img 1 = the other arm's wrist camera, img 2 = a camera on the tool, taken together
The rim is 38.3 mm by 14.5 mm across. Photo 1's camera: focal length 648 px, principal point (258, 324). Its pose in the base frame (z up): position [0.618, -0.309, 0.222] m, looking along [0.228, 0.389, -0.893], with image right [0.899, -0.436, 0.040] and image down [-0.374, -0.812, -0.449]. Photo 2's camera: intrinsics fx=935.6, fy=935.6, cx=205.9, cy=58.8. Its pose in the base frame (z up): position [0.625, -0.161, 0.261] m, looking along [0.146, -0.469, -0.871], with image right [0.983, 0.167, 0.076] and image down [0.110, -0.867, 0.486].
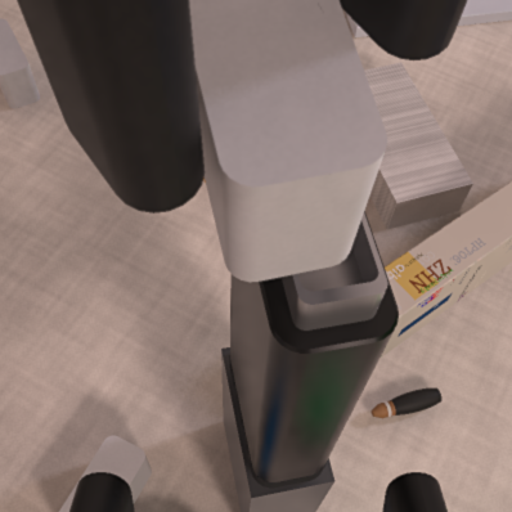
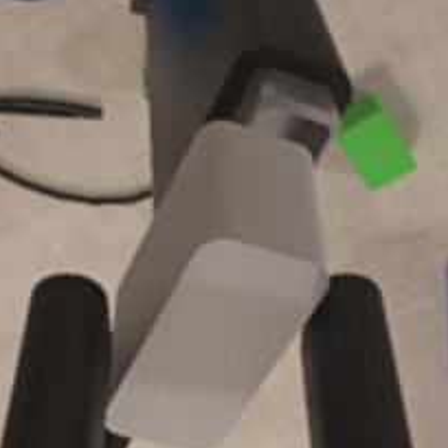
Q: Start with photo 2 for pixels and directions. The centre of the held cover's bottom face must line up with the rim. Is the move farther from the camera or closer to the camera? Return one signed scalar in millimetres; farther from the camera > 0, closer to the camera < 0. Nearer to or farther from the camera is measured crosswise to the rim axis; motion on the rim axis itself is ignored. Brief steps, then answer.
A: Photo 2: leading end at (208, 230), rim at (256, 194)
Photo 1: leading end at (259, 148), rim at (316, 200)
Let g be the gap along the axis, d the offset away from photo 2's camera, and s the offset to the right in photo 2
s ≈ -8.5 mm
In photo 2 it looks 3.9 mm out along the axis: 0.62 g + 0.79 d + 0.03 s = 3.9
In photo 1 it looks 5.9 mm out along the axis: 0.62 g - 0.45 d + 0.64 s = 5.9
Solving: g = 14.1 mm, d = -5.8 mm
Final answer: 5.8

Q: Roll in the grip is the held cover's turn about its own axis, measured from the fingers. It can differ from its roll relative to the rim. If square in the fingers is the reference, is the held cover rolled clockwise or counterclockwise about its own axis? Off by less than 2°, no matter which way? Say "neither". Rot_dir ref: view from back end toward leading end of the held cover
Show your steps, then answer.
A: Across its leading end, its midline runs from (154, 213) to (261, 245)
Square in the fingers, that would run from (151, 230) to (266, 230)
So it's rolled about 22° clockwise
Final answer: clockwise

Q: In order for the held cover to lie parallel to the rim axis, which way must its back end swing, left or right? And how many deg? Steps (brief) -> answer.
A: Leading end at (208, 230)
20 mm back along its center line: (209, 334)
If it were straight, that would be at (220, 325)
The difference has a component of 12.7 px left
At about 7.37 px/mm, that's 12.7 / 7.37 = 1.7 mm
Its back end leans asin(1.7 / 20) = 5° that way, so its leading end points right
Final answer: 5° right

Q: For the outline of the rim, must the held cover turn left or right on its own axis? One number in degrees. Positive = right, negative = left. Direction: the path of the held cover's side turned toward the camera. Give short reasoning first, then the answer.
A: Across its leading end, its midline runs from (154, 213) to (261, 245)
Matched to the rim, that would run from (155, 212) to (261, 246)
So it's rolled about 2° left
Final answer: 2

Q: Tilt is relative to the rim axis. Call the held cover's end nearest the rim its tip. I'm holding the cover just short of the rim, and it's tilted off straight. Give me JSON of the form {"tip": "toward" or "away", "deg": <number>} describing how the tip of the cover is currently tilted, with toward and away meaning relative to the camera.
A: {"tip": "toward", "deg": 4}

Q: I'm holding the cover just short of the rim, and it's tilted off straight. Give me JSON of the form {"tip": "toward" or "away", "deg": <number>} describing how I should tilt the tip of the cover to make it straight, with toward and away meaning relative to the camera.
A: {"tip": "away", "deg": 4}
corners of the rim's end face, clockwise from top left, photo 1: (251, 120), (329, 110), (391, 291), (301, 306)
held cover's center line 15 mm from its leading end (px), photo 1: (262, 75)
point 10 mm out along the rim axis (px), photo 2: (264, 232)
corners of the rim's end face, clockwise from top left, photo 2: (266, 91), (346, 118), (247, 285), (173, 264)
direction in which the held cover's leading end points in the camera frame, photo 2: [0.00, -0.56, 0.83]
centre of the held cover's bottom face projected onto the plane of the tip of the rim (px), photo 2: (202, 175)
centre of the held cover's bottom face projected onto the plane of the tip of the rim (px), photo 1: (256, 207)

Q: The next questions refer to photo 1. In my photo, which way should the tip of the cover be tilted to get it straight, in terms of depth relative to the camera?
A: Toward the camera
